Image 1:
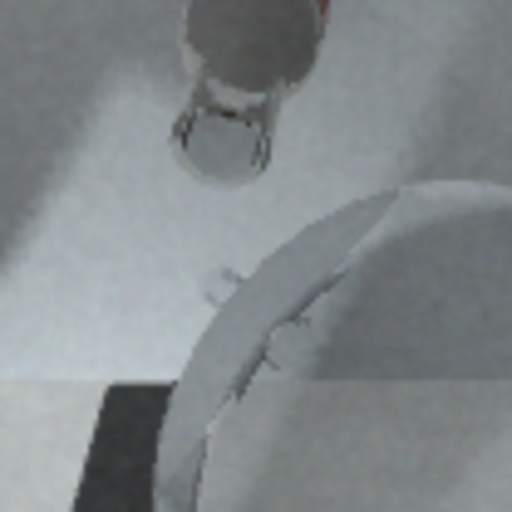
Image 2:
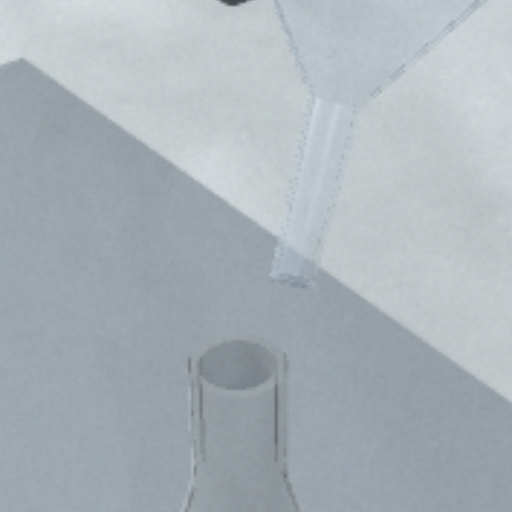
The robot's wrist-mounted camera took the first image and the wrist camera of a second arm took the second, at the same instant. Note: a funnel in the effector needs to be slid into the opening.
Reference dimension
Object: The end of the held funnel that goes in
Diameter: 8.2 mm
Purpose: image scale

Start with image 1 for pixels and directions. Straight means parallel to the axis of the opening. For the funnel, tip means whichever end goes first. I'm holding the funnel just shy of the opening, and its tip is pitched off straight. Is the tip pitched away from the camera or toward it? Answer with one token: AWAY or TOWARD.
AWAY
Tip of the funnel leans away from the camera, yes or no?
Yes
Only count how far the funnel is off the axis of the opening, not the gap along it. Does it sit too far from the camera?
Yes.
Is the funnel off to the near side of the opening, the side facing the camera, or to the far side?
far
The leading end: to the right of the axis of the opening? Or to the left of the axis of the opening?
Right
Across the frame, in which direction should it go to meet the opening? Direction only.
left
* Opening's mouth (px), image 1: [221, 145]
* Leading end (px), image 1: [218, 286]
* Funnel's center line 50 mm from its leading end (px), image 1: [363, 402]
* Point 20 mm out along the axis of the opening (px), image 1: [204, 206]
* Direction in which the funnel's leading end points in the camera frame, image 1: [-0.51, -0.34, 0.79]
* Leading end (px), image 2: [291, 283]
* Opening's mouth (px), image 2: [237, 364]
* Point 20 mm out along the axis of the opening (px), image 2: [234, 263]
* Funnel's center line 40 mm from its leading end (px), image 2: [354, 22]
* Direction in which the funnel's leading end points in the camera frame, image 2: [-0.23, 0.97, 0.05]
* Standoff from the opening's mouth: 23 mm
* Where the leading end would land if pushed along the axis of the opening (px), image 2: [292, 401]
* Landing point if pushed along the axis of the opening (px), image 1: [235, 212]
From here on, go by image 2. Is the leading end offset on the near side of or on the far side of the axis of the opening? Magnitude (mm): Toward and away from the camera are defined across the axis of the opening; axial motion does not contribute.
Near side, 9 mm
